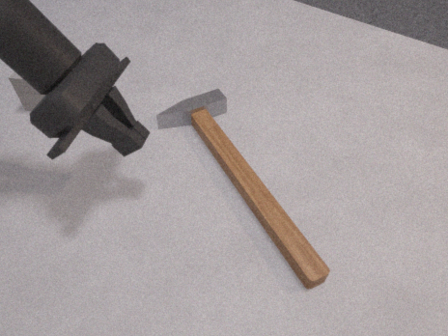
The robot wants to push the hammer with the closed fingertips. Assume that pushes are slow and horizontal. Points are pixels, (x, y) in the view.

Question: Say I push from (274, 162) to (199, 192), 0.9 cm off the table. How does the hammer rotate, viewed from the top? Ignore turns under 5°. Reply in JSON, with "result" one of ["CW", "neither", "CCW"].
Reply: {"result": "CW"}
